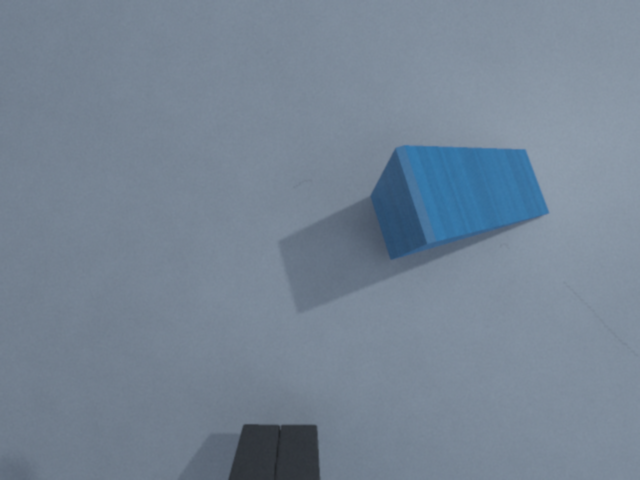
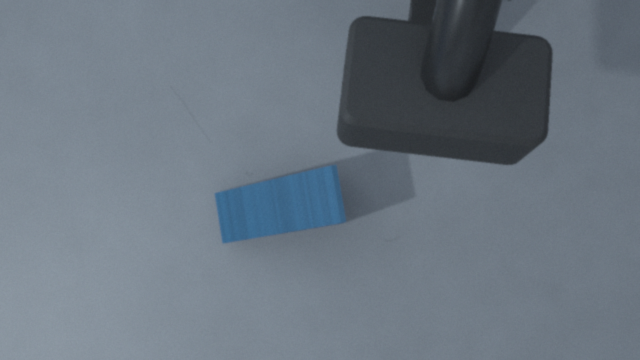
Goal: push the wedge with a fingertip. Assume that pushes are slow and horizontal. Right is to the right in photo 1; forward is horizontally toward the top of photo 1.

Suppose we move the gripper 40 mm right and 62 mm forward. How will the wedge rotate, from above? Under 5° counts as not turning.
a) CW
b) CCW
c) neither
a

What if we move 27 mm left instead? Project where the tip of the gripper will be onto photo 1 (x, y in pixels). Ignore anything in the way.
(180, 447)

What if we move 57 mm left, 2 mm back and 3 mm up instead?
(61, 462)

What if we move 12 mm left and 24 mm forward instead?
(239, 357)
